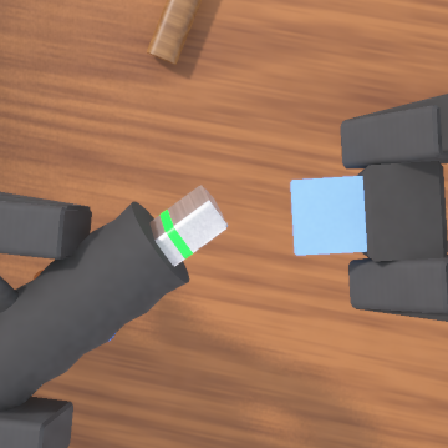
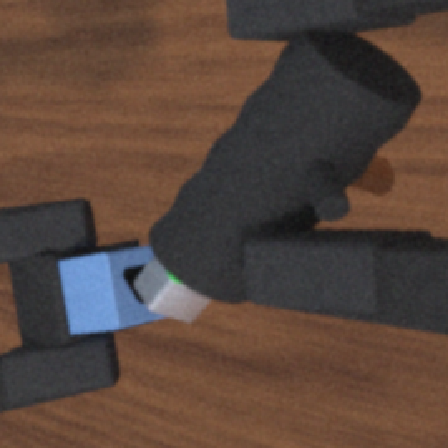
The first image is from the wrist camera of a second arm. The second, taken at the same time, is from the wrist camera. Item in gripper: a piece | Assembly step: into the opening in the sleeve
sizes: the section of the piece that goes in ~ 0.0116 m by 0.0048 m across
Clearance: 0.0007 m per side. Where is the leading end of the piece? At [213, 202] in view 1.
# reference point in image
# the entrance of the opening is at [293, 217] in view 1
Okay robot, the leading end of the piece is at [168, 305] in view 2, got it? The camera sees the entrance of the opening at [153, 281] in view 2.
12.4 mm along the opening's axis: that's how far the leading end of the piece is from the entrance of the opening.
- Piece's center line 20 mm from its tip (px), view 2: [241, 214]
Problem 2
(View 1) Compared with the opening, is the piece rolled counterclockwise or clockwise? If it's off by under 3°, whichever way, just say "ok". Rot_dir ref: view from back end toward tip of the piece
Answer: Clockwise
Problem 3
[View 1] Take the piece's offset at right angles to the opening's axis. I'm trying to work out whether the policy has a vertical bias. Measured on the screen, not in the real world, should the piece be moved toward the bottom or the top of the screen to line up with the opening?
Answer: Bottom
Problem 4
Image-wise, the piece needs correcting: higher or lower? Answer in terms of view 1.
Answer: Lower
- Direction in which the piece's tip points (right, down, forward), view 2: [-0.46, 0.71, 0.53]
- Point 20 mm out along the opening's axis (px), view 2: [248, 267]
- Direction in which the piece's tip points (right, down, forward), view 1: [0.81, -0.59, -0.06]
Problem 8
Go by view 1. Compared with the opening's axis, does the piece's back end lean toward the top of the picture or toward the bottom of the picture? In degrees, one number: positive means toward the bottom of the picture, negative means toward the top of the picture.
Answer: +33
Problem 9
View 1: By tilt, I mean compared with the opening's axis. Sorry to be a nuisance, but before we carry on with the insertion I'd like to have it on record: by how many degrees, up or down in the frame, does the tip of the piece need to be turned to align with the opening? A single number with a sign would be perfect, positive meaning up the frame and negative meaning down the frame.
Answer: -33°
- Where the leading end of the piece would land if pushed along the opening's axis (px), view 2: [111, 312]
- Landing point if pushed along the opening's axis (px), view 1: [291, 197]
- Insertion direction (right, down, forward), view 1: [0.99, -0.06, -0.09]
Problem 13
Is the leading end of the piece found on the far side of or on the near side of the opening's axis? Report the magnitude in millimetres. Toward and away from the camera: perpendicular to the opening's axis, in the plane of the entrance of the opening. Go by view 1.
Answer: 10 mm to the near side
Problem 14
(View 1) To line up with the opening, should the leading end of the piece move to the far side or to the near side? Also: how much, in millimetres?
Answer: 10 mm to the far side
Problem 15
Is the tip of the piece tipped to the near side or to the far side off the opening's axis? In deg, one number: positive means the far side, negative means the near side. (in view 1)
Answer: +1
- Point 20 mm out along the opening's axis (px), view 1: [179, 224]
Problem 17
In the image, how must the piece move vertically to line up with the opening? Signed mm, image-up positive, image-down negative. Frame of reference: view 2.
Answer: +4 mm
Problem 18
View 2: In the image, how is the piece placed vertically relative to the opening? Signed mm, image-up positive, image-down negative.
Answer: -4 mm
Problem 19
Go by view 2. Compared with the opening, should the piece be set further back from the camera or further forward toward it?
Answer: Further back
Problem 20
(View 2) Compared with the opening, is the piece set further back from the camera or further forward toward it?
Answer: Further forward
